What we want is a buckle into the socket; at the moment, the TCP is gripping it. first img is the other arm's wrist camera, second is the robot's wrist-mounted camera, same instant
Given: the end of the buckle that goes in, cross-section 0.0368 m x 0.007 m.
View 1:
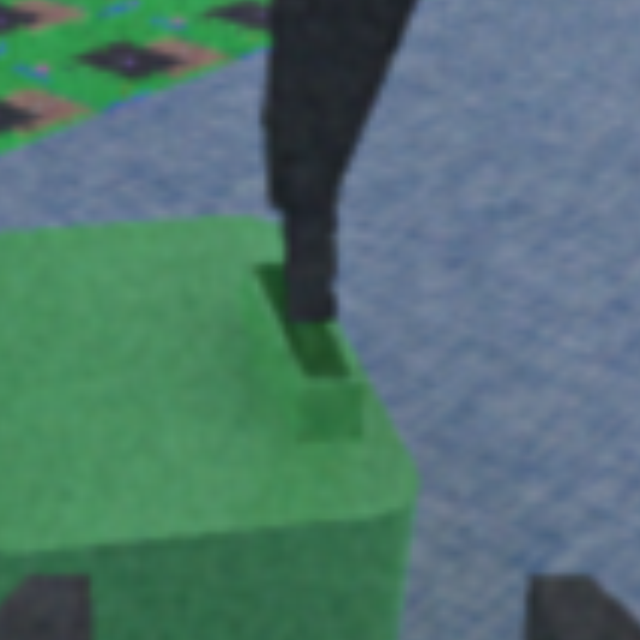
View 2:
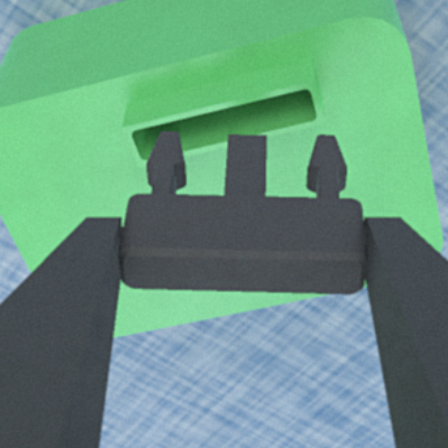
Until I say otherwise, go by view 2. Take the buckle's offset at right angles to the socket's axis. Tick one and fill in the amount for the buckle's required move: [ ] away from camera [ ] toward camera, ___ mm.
Away from camera, 2 mm

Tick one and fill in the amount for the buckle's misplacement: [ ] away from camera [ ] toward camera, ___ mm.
Toward camera, 2 mm

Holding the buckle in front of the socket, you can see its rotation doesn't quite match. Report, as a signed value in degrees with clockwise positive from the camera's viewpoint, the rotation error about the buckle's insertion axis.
+16 degrees

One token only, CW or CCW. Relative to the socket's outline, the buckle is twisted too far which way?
CW

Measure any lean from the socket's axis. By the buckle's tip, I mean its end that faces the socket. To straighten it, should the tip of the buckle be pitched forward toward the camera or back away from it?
The tip should be pitched back away from the camera.

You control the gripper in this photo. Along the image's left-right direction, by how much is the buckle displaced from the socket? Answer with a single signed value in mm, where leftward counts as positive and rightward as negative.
-5 mm

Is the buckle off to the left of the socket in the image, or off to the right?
It's off to the right.

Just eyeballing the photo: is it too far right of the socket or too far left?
It's too far right.
